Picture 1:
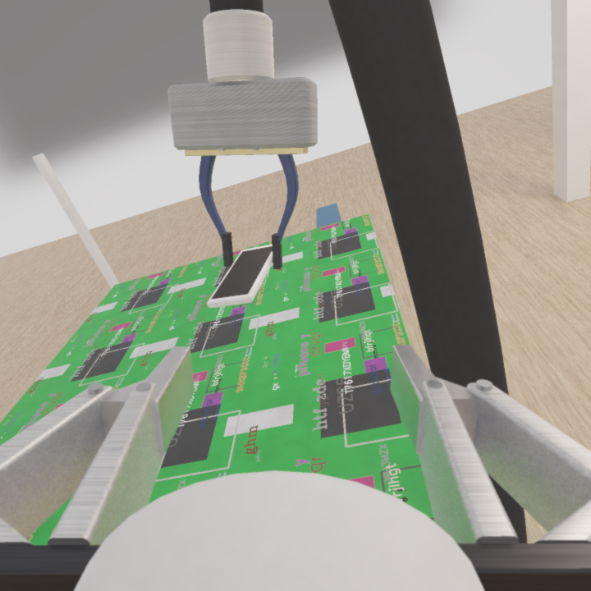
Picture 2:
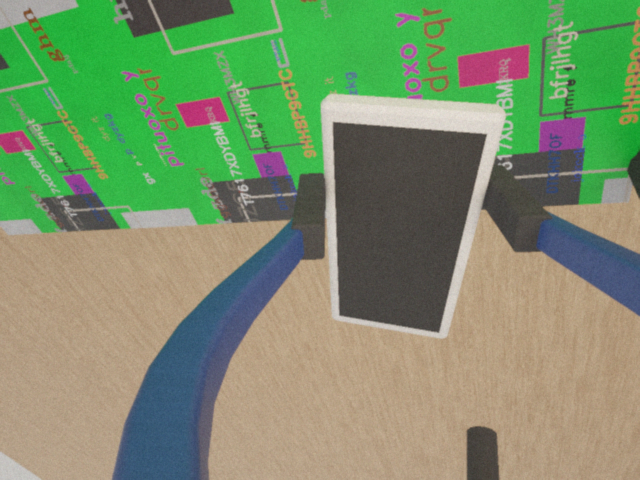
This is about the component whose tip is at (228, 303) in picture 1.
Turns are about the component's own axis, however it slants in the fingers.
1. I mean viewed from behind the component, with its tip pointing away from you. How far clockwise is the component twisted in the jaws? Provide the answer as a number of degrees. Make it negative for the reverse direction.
+13
